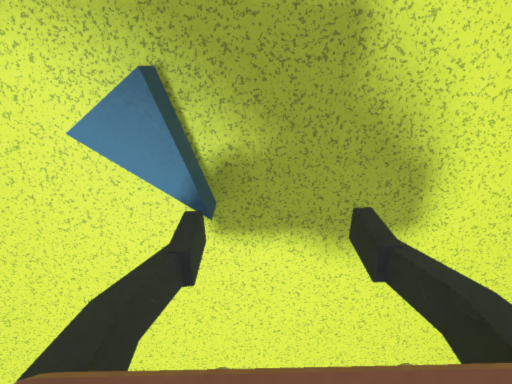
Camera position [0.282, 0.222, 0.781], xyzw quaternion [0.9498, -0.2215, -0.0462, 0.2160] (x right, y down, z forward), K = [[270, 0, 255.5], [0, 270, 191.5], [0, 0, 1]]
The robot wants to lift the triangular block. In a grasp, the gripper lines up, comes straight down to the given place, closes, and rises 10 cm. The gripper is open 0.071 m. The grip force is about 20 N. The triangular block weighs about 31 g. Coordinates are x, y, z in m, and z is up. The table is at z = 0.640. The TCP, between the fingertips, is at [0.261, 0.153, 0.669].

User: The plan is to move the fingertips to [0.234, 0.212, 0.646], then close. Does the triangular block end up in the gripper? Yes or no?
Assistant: No

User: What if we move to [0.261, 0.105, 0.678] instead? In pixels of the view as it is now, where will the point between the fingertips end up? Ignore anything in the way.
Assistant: [316, 302]

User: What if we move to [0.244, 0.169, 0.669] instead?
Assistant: [232, 213]

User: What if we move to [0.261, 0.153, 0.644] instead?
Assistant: [274, 201]

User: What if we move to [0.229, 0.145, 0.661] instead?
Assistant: [229, 250]

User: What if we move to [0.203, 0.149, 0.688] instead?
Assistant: [171, 300]
